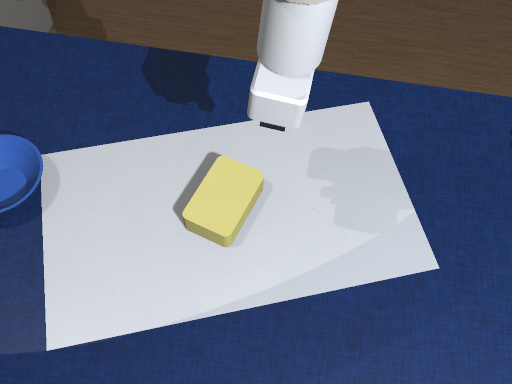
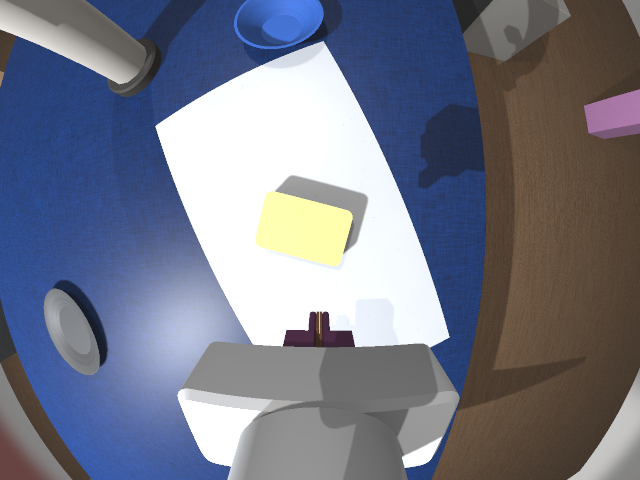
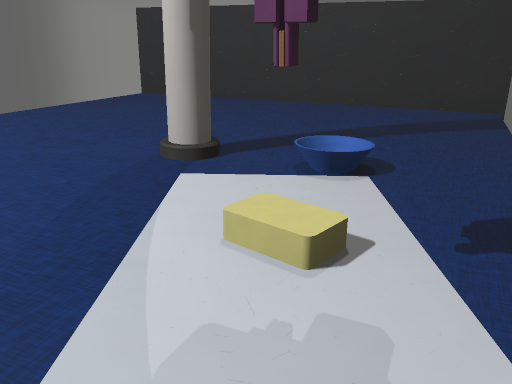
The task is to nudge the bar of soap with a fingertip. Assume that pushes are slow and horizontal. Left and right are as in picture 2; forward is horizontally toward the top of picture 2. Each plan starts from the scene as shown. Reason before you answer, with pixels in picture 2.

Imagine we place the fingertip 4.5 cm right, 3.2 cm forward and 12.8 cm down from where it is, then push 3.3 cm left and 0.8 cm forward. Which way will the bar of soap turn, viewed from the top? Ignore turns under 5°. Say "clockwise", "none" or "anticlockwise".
Center of mass: [303, 227]
Path: [361, 242] to [330, 234]
Looking along the push, its line passes 0.1 cm left of the center of mass.
That leaves almost no lever to turn it.
Answer: none

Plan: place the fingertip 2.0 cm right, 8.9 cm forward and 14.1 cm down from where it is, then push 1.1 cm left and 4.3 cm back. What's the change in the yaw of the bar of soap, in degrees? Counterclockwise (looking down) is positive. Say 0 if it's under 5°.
Center of mass: [303, 227]
Path: [338, 189] to [327, 228]
Looking along the push, its line passes 2.5 cm left of the center of mass.
Pushing on the left turns it clockwise.
Answer: -29

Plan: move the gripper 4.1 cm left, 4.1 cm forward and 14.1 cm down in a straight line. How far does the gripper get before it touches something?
Path of the gripper's tip: [319, 322] to [282, 232]
Height above the table: 14.5 cm to 0.4 cm
After 12.7 cm, a finger hits the bar of soap at [286, 248].
Answer: About 12.7 cm

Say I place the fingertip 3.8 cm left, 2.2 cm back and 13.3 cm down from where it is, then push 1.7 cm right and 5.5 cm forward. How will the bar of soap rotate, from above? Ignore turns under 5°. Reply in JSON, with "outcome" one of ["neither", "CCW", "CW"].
Center of mass: [303, 227]
Path: [285, 289] to [299, 240]
The line of the push goes through the center of mass.
That leaves almost no lever to turn it.
Answer: {"outcome": "neither"}
